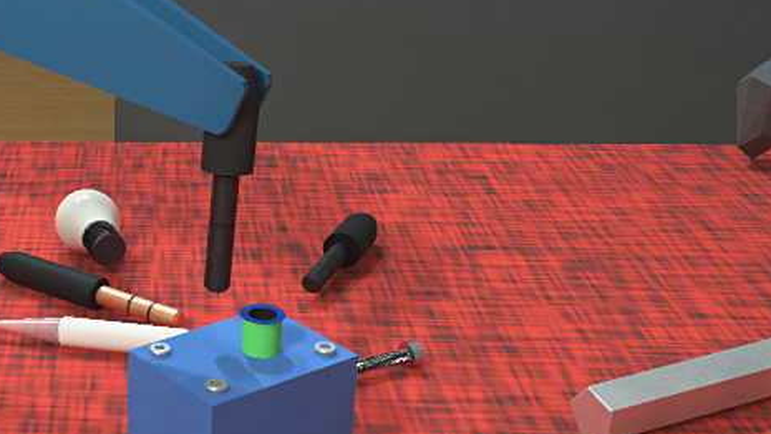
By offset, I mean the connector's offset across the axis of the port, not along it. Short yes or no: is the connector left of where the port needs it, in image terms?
Yes

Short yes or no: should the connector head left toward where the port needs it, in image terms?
No

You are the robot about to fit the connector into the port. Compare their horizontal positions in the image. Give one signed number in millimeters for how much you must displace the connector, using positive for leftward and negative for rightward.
-11.3 mm

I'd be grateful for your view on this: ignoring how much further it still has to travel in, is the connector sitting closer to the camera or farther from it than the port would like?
farther

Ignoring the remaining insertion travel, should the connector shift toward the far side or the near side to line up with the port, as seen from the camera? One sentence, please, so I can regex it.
It should shift toward the near side.

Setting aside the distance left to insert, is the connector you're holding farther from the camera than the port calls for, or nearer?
Farther

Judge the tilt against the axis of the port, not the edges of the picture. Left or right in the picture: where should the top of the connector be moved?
Left

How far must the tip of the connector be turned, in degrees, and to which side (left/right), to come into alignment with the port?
2.6 degrees, right

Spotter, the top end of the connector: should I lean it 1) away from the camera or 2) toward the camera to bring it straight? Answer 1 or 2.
2

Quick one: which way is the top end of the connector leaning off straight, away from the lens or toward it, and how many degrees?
Away from the lens, 8.5°
